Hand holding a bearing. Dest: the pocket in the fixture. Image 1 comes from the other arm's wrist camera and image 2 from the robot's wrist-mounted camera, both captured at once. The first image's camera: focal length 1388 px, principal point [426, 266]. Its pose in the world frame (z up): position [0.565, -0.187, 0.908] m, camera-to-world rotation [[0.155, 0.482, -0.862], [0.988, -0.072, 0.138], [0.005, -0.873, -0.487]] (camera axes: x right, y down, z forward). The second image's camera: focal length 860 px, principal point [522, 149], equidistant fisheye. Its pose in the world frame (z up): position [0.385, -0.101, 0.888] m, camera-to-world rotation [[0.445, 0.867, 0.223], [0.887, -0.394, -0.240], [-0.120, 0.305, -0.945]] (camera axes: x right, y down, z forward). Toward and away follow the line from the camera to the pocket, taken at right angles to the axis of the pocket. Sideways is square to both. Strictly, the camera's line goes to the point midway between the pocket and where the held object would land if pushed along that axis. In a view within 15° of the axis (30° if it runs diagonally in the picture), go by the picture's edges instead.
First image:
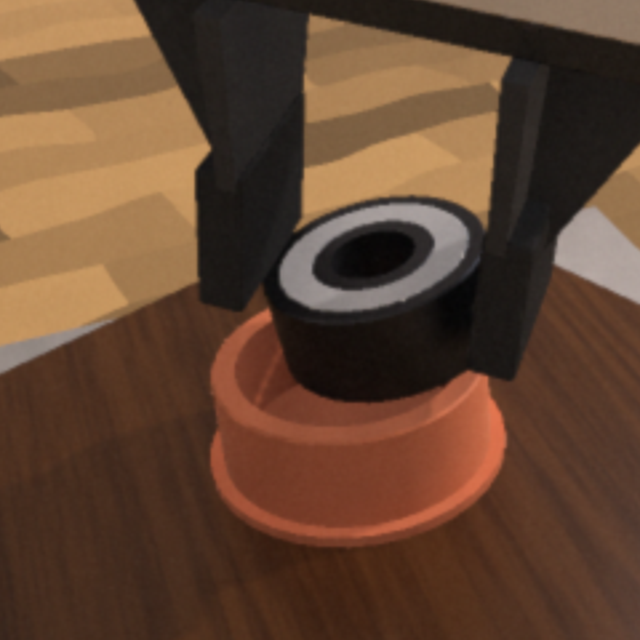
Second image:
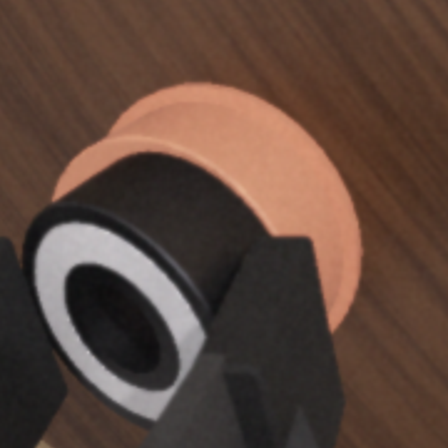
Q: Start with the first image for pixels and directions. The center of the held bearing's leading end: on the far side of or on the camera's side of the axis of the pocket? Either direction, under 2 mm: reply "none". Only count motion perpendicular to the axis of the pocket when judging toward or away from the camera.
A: none

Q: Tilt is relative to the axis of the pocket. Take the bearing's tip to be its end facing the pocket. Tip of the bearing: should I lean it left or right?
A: Left.

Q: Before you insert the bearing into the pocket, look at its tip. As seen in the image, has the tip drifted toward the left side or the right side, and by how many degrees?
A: The right side, 8 degrees
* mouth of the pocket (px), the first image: [348, 357]
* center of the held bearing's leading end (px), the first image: [393, 332]
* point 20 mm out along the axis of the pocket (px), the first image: [334, 233]
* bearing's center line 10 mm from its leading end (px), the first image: [377, 273]
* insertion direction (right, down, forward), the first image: [0.07, 0.86, 0.51]
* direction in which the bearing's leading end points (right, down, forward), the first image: [0.20, 0.83, 0.53]
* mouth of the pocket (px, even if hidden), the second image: [164, 281]
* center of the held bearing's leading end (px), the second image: [186, 269]
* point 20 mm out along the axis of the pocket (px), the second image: [74, 365]
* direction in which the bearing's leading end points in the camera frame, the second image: [0.29, -0.40, 0.87]
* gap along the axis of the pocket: 2.6 mm
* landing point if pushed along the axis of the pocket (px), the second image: [196, 260]
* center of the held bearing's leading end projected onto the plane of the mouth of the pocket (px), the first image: [394, 347]
